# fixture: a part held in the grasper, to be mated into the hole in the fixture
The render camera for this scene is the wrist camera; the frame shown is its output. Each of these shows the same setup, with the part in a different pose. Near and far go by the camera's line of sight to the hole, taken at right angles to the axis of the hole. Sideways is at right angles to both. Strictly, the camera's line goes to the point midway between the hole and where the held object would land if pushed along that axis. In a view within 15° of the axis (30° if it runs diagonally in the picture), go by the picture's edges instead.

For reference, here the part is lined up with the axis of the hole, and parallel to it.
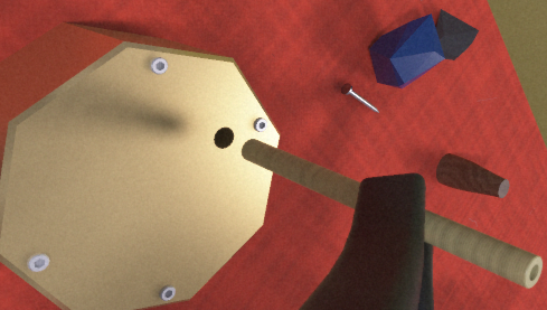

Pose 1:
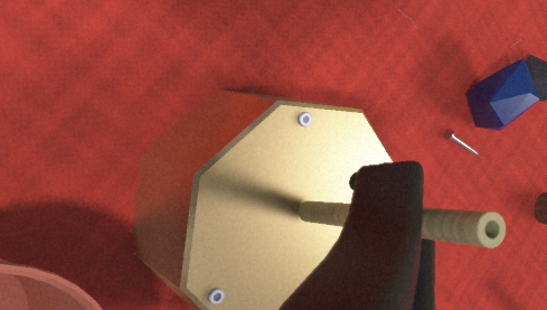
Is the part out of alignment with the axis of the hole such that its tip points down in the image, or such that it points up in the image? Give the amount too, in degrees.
Down, 7°
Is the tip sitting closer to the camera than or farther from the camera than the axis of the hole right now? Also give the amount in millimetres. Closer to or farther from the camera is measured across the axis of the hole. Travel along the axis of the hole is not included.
Closer, 15.8 mm
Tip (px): (308, 211)
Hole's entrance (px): (357, 181)

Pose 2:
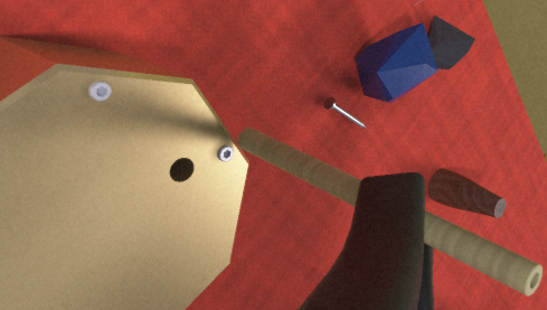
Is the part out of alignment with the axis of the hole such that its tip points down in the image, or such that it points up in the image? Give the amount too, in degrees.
Up, 2°
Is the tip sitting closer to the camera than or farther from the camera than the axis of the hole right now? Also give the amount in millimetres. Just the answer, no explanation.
Farther, 13.1 mm
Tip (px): (247, 138)
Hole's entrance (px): (182, 169)

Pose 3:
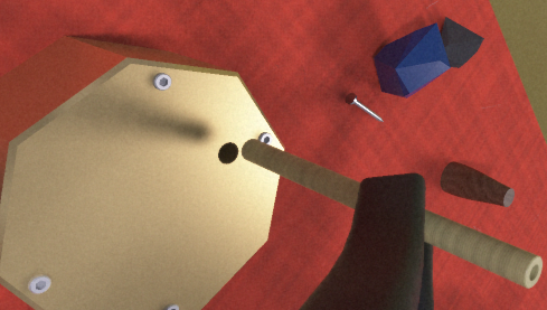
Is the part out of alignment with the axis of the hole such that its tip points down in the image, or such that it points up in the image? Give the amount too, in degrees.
0°
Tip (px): (251, 149)
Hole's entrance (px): (228, 153)

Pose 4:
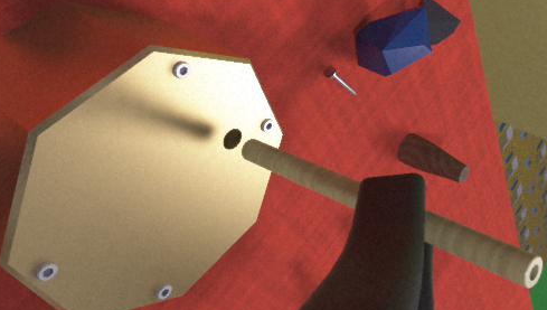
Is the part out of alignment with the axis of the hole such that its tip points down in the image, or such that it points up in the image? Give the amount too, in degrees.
Down, 4°
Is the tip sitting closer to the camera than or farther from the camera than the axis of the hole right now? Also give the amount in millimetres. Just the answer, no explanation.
Farther, 0.1 mm
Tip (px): (251, 149)
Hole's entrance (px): (232, 139)

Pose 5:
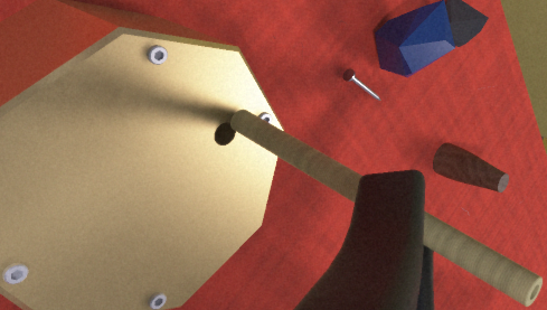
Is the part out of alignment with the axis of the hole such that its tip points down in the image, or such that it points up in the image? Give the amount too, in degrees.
Up, 3°
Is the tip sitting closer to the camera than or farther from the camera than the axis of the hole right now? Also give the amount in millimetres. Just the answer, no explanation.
Farther, 2.0 mm
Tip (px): (240, 120)
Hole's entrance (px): (225, 134)

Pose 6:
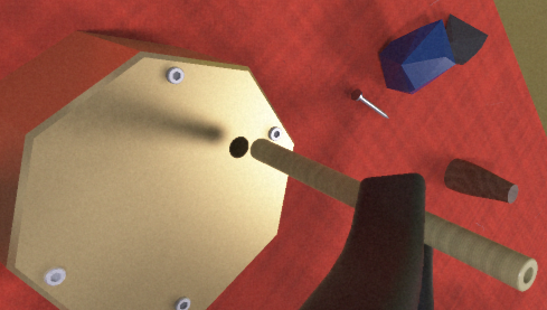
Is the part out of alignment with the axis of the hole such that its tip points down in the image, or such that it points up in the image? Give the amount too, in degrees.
Up, 2°
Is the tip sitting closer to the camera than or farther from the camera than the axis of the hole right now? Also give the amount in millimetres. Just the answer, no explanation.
Farther, 0.6 mm
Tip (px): (260, 148)
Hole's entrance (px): (239, 147)

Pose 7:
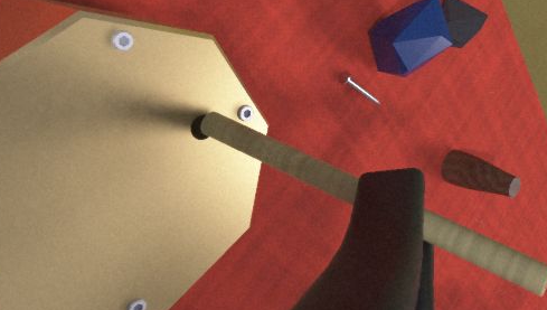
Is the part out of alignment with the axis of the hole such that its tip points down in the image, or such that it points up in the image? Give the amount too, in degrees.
Up, 2°
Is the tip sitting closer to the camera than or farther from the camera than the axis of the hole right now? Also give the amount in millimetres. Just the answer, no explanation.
Farther, 0.8 mm
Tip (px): (210, 123)
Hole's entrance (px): (202, 127)
